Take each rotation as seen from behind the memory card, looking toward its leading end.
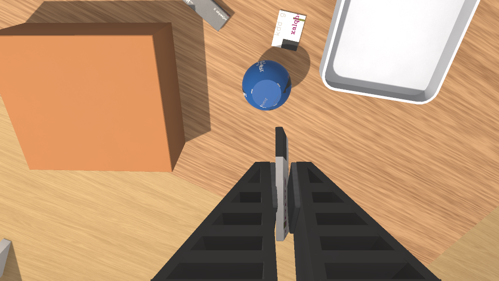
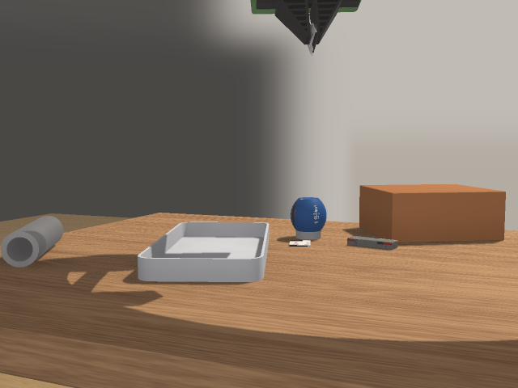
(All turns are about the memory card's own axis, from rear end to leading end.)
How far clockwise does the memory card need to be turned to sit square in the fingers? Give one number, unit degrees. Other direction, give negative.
10.3
